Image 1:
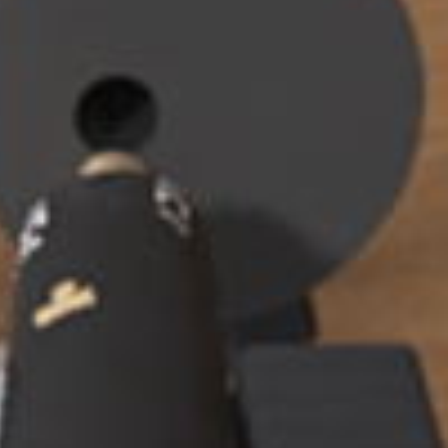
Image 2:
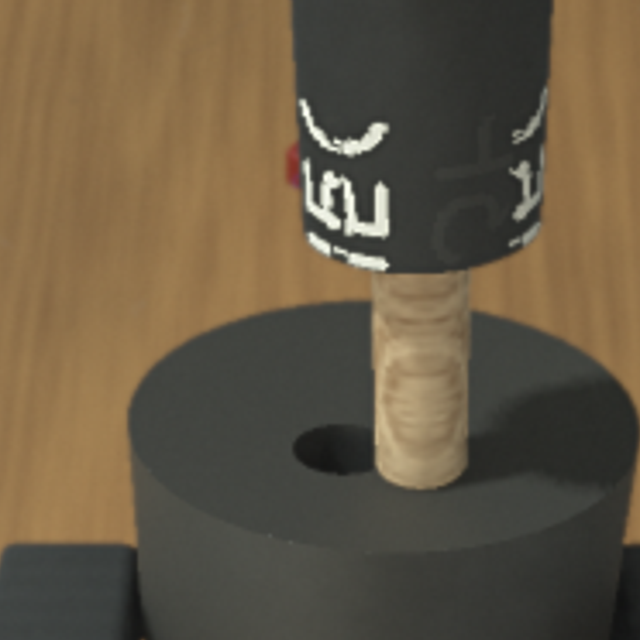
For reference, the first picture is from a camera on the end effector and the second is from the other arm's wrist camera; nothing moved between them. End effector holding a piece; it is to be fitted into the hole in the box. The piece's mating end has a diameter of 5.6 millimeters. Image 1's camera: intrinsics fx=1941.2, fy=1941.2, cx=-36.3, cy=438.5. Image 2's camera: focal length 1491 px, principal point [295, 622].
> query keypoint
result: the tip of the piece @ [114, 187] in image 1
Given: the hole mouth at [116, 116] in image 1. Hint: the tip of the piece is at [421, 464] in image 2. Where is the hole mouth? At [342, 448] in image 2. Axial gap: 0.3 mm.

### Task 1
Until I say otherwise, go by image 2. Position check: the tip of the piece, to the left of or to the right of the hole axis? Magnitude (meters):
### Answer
0.0050 m right
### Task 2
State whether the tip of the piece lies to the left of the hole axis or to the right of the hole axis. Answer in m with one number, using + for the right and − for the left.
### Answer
0.0050
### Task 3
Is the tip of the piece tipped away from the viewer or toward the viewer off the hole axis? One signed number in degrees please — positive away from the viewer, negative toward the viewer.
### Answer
2
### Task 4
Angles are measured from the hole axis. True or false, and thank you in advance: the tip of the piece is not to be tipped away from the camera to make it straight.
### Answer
True
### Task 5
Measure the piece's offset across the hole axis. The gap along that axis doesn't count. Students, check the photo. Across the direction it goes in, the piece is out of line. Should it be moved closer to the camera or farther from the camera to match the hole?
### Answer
Farther
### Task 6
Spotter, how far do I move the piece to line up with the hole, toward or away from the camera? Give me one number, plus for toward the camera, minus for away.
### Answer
-2.1 mm
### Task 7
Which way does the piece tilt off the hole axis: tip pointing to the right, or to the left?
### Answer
right
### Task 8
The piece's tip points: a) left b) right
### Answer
b
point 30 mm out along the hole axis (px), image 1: [145, 273]
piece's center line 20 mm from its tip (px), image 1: [115, 283]
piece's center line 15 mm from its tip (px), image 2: [421, 238]
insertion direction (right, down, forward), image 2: [0.00, 0.80, 0.61]
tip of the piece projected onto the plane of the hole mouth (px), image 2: [421, 469]
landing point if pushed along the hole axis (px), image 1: [114, 185]
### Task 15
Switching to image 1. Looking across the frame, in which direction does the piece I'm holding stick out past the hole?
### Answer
To the left.
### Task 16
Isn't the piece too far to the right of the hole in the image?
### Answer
No
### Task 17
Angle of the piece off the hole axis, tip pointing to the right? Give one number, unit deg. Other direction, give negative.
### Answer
3
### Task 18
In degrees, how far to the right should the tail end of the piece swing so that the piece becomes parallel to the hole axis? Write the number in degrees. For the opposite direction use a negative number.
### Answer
3
